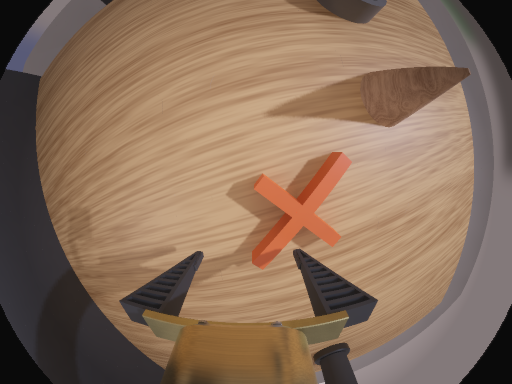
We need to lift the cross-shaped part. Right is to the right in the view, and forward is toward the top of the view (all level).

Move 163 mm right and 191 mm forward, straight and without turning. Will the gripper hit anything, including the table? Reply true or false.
true
